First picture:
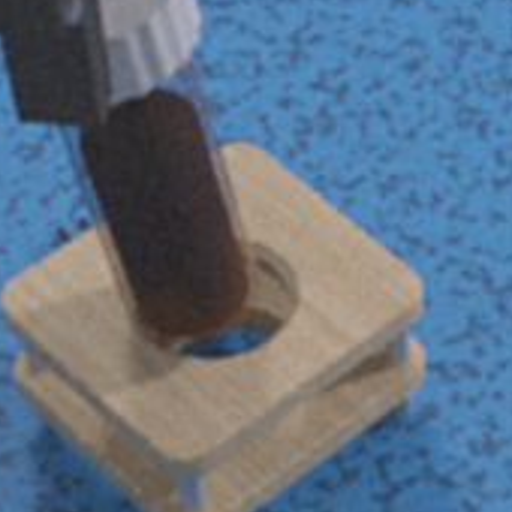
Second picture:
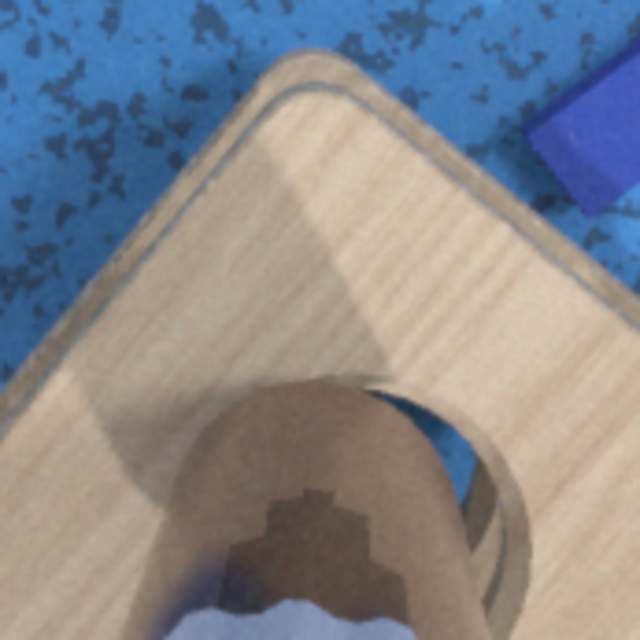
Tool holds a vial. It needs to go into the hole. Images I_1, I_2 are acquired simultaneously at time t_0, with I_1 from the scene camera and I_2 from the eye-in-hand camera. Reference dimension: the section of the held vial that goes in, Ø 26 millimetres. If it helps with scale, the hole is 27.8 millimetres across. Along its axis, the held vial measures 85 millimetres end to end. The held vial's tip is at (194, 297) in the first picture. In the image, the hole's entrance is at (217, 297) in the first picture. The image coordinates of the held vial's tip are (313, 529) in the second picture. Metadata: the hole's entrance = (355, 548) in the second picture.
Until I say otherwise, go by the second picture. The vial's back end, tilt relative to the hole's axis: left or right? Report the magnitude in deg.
2° left
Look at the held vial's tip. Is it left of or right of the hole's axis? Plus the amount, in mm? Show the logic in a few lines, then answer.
Tip at (313, 529), hole at (355, 548)
Gap along the axis ≈ 3.9 mm
Pushed straight in, it lands at (312, 511)
Its miss has a component of 39.4 px left
Scale that way ≈ 11.04 px/mm
Offset = 39.4 / 11.04 = 3.6 mm
Final answer: 3.6 mm left
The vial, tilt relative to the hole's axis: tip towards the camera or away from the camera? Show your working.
Tip at (313, 529)
20 mm back along its center line: (309, 604)
If it were straight, that would be at (319, 638)
The difference has a component of 33.3 px towards the camera
At about 12.91 px/mm, that's 33.3 / 12.91 = 2.6 mm
Its back end leans asin(2.6 / 20) = 7° that way, so its tip points away from the camera
Final answer: away
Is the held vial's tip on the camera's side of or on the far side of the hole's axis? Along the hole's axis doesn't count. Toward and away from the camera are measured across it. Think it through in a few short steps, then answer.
The second picture: tip at (313, 529), hole at (355, 548)
The first picture: tip at (194, 297), hole at (217, 297)
Let g be the gap along the axis, d the offset away from the second picture's camera, and s the offset to the right in the second picture
s ≈ -3.6 mm
In the second picture it looks -1.8 mm out along the axis: 0.4 g + 0.92 d + 0.02 s = -1.8
In the first picture it looks 0.5 mm out along the axis: 0.66 g - 0.16 d + 0.74 s = 0.5
Solving: g = 3.9 mm, d = -3.6 mm
Final answer: camera's side
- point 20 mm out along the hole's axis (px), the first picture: (209, 227)
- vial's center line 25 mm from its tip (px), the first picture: (166, 212)
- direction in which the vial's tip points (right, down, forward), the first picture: [0.07, 0.72, 0.69]
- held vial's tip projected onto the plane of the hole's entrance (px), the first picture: (196, 311)
